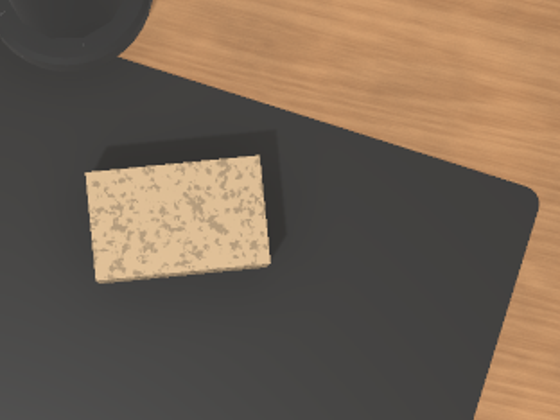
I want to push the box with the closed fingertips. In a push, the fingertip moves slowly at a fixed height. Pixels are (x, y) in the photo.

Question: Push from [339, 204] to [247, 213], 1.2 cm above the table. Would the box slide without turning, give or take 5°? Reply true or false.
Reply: true
